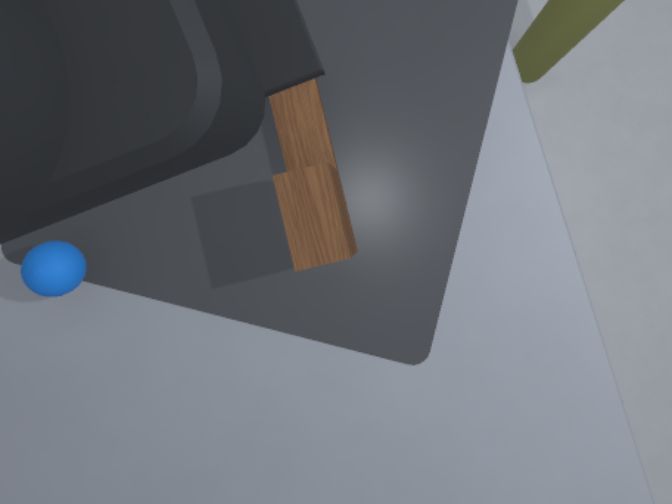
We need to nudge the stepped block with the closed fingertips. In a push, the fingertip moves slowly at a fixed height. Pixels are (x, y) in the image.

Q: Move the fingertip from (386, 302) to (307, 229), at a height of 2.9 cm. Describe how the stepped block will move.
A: It slides, and turns clockwise by about 10° (seen from above).
